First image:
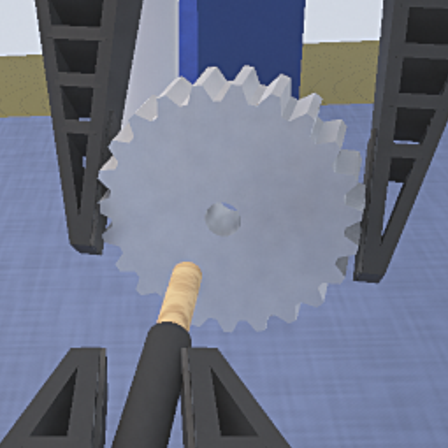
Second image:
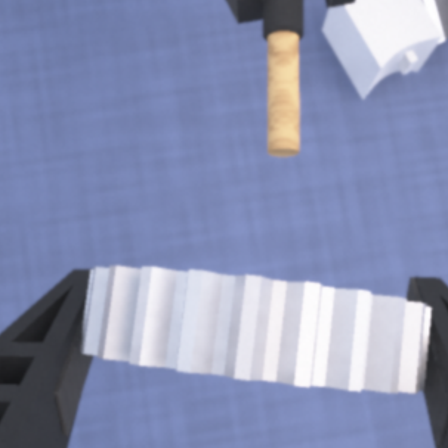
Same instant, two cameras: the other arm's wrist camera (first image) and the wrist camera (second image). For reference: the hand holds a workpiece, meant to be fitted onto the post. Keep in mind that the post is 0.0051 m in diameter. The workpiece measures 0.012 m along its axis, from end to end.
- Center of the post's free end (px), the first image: (187, 274)
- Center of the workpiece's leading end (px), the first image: (222, 219)
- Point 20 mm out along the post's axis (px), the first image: (201, 222)
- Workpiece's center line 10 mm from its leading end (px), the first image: (233, 198)
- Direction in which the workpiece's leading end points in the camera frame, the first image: [-0.29, 0.54, -0.79]
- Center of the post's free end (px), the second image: (283, 152)
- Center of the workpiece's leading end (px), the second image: (259, 291)
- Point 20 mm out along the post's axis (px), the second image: (283, 276)
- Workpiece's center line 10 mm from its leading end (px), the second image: (252, 355)
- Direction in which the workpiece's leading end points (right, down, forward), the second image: [0.11, -0.99, 0.11]
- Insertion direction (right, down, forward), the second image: [0.00, -0.99, 0.11]
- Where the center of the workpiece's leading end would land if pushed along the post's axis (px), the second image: (259, 152)
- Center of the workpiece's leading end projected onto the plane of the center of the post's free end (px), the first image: (209, 277)
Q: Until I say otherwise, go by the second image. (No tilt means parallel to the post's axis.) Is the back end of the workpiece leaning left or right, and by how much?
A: Left, 6°
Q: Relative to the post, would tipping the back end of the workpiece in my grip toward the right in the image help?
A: Yes
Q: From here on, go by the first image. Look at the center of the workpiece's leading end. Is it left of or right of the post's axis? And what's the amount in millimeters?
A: Right, 3.7 mm
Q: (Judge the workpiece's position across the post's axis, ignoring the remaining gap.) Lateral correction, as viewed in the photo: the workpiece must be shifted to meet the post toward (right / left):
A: Left
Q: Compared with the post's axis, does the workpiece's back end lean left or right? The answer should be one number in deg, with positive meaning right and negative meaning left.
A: 6
